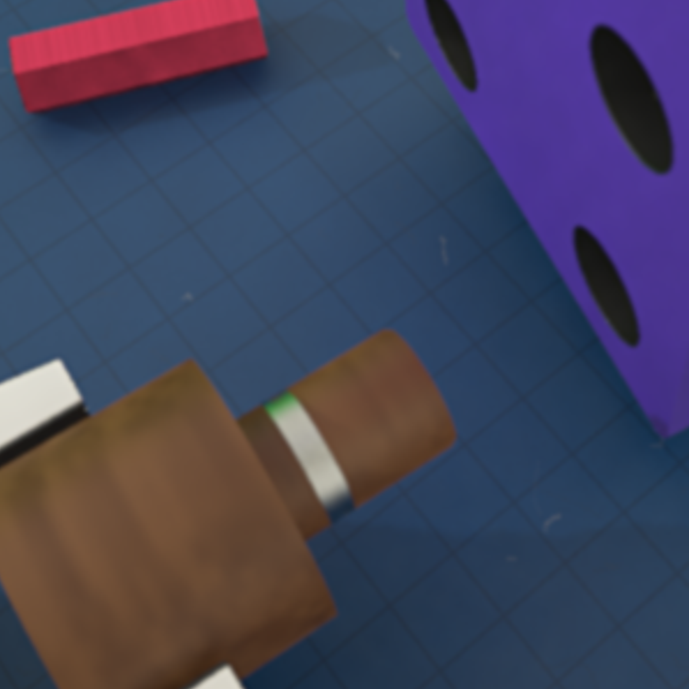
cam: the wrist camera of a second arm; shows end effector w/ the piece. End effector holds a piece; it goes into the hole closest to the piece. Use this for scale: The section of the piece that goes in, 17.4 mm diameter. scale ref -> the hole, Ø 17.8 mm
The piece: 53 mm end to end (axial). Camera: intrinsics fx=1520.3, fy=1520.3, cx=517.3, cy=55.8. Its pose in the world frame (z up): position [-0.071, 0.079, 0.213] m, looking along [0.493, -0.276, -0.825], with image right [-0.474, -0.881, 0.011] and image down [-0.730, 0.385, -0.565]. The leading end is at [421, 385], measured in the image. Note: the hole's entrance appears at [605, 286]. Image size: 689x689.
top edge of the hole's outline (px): [576, 227]
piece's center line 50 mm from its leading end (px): [66, 608]
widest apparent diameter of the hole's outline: 132 px
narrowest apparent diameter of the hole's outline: 34 px
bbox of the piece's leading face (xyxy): [387, 329, 456, 440]
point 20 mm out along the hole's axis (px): [475, 350]
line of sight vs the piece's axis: 80 degrees
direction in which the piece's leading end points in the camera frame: [0.82, -0.46, 0.33]
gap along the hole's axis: 28.7 mm
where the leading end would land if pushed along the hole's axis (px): [612, 290]
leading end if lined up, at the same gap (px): [416, 379]
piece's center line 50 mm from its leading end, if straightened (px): [49, 569]
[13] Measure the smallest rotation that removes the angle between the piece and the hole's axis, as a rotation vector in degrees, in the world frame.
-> [0, 0, -6]
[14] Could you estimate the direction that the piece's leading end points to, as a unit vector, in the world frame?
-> [0.11, -0.99, -0.01]
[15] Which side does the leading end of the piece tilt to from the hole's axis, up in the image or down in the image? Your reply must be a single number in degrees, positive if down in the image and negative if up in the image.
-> -6
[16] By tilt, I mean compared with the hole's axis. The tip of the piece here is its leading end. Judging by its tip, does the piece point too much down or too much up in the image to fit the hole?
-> up
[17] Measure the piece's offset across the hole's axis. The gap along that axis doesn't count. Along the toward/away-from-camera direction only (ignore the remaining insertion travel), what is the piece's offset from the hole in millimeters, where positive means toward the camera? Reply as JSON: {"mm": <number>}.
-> {"mm": 2.2}
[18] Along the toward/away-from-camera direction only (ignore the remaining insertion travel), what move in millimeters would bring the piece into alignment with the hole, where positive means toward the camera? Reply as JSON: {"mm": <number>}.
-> {"mm": -2.2}
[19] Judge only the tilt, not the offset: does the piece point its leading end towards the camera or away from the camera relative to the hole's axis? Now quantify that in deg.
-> away, 3 degrees
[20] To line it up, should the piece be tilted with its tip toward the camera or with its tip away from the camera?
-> Tilt it 3° with its tip toward the camera.
